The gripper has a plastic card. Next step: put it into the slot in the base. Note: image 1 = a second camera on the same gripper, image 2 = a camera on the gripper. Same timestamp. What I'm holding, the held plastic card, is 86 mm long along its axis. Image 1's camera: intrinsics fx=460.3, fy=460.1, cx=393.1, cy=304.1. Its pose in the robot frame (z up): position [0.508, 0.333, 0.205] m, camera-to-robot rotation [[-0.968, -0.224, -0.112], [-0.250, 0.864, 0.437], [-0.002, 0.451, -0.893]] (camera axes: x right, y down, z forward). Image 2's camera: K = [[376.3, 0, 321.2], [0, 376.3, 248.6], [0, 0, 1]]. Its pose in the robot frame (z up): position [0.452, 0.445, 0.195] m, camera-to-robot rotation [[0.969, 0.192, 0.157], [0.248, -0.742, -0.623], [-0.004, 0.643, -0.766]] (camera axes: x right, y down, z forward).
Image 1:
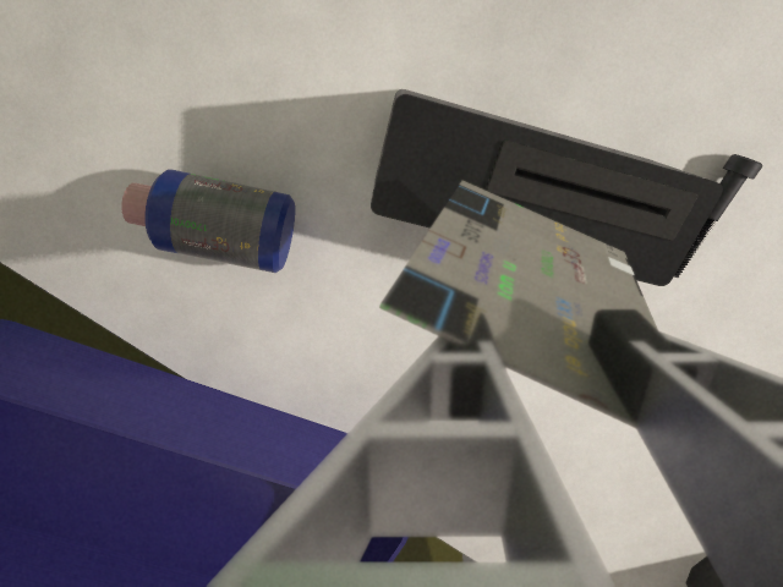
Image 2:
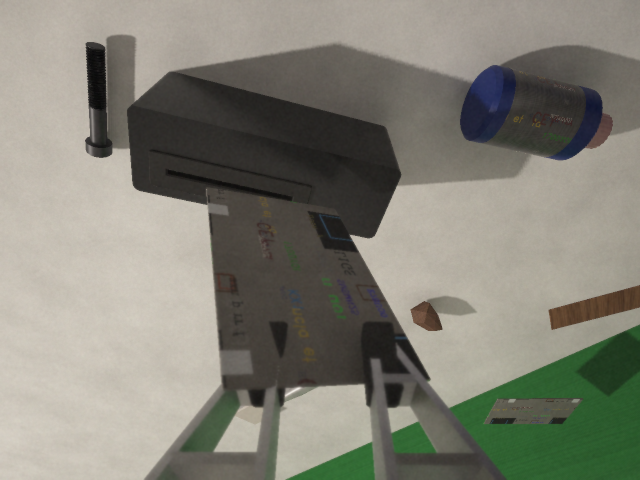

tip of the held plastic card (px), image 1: (541,216)
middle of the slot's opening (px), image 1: (592,193)
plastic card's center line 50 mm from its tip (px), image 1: (541,283)
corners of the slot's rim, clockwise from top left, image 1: (517,169), (668,210), (665,216), (514,175)
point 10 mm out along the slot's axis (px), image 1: (605,200)
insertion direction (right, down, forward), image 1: [0.00, -0.45, 0.89]
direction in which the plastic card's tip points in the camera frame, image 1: [0.27, -0.45, 0.85]
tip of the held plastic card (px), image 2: (275,199)
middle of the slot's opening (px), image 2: (231,186)
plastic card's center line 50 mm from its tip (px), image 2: (303,281)
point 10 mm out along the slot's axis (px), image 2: (226,198)
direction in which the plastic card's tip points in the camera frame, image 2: [-0.27, -0.60, 0.75]
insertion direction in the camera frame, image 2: [0.00, -0.64, 0.77]
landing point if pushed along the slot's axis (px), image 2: (278,179)
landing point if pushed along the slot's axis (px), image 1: (528,203)
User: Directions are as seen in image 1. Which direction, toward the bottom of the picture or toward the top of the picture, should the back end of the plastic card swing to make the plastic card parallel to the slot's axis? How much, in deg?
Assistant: up, 1.1 degrees
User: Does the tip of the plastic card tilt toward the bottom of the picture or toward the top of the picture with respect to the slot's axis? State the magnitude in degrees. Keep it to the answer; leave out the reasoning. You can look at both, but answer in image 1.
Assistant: up, 1.1 degrees
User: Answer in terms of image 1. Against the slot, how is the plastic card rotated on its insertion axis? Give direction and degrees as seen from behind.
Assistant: Clockwise 5.7°
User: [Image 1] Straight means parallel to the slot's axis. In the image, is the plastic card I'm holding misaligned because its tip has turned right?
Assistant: Yes
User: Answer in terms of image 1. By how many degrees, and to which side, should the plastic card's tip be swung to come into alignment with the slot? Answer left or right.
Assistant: 15.8 degrees, left
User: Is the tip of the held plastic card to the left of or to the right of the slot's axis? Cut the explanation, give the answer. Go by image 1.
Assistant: left
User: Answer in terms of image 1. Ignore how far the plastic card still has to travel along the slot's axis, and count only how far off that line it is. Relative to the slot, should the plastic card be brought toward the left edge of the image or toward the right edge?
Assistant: It should be brought toward the right edge.
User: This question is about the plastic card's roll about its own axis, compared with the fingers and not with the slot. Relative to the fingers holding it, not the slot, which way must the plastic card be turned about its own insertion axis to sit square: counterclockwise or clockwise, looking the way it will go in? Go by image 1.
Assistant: Counterclockwise
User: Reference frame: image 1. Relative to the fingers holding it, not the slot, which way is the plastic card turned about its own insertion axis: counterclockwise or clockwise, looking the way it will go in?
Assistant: Clockwise
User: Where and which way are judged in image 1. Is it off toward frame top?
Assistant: No
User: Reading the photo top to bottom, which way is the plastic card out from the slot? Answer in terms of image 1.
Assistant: Toward the bottom
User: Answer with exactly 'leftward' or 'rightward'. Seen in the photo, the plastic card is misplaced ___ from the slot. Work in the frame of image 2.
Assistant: rightward
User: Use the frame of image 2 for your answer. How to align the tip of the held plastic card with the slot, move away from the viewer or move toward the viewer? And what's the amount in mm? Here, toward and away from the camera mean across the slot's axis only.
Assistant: away, 10.5 mm
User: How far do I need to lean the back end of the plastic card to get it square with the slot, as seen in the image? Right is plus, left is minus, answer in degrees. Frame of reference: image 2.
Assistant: -14.4°
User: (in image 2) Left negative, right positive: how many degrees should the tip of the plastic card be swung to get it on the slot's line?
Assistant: 14.4°
